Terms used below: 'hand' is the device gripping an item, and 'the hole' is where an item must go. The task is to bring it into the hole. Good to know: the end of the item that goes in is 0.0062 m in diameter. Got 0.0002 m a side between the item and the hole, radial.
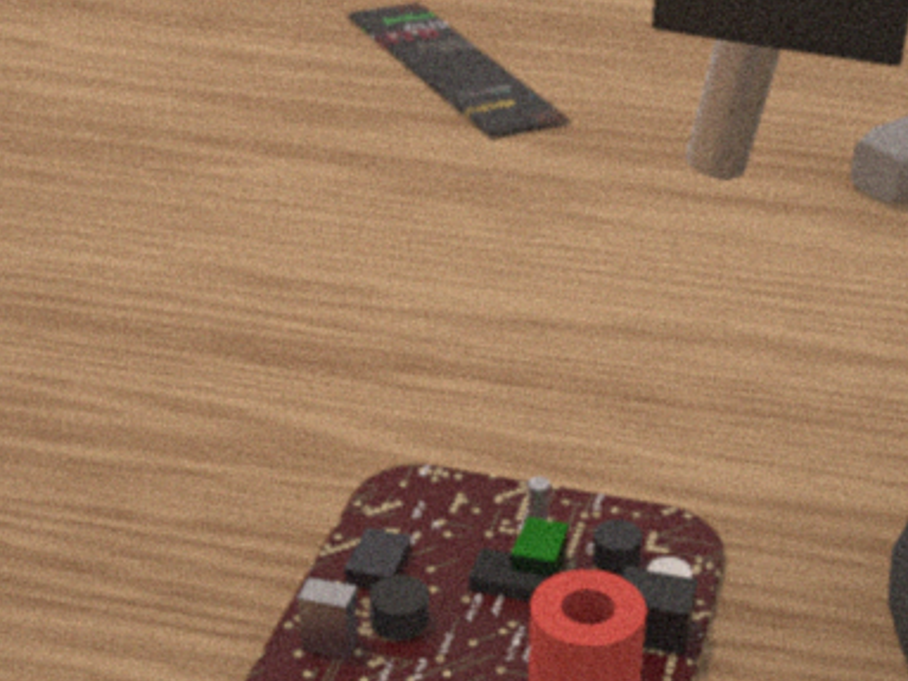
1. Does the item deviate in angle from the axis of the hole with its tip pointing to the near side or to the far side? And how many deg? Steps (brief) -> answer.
If it were straight, the item would be seen about 65° from end-on
It's seen about 58° from end-on
Its upper end leans 65 - 58 = 7° to the near side, so its tip points to the far side
=> 7 degrees to the far side
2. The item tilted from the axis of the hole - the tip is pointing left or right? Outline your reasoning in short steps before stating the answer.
Tip at (715, 161)
10 mm back along its center line: (740, 74)
If it were straight, that would be at (725, 66)
The difference has a component of 15.3 px right
At about 10.5 px/mm, that's 15.3 / 10.5 = 1.5 mm
Its upper end leans asin(1.5 / 10) = 9° that way, so its tip points left
=> left
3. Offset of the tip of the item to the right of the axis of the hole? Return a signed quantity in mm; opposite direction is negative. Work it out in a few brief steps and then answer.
Tip at (715, 161), hole at (588, 606)
Gap along the axis ≈ 59.6 mm
Pushed straight in, it lands at (670, 618)
Its miss has a component of 82.8 px right
Scale that way ≈ 8.37 px/mm
Offset = 82.8 / 8.37 = 9.9 mm
=> 9.9
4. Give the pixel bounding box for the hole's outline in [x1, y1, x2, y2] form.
[561, 589, 615, 624]
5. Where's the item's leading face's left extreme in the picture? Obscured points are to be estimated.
(685, 155)
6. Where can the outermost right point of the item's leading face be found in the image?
(746, 167)
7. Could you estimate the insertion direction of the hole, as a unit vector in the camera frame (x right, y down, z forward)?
[-0.05, 0.83, 0.56]
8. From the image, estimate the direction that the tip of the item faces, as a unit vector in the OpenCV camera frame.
[-0.18, 0.73, 0.66]
